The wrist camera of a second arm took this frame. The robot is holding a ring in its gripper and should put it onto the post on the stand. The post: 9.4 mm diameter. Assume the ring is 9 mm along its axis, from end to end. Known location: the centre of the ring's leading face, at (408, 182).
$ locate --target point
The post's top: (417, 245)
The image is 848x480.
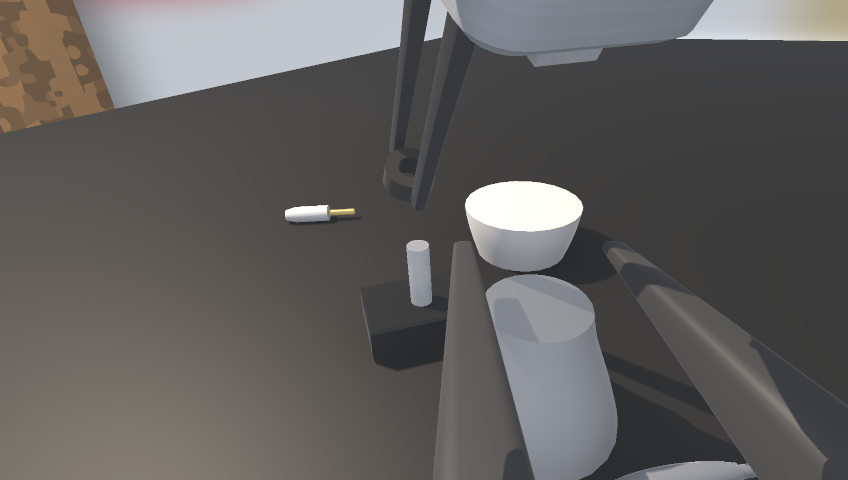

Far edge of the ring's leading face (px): (408, 163)
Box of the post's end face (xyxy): [406, 239, 428, 251]
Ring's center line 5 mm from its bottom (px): (409, 174)
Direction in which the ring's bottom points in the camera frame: [-0.15, 0.54, 0.83]
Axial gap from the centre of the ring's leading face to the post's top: 25 mm
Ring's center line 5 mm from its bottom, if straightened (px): (407, 170)
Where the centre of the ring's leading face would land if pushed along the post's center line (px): (412, 237)

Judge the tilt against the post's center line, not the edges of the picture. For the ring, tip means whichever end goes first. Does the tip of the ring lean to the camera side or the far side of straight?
It leans to the far side, by 28°.

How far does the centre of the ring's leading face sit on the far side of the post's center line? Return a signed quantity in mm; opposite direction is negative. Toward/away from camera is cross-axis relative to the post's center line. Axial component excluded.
7

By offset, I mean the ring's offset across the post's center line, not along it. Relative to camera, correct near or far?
Near

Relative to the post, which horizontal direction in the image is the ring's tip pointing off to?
Left

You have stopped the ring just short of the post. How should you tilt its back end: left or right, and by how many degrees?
Left, 10°

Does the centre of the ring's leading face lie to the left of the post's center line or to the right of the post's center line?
Left

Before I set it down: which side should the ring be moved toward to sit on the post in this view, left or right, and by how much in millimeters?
Right, 2 millimeters
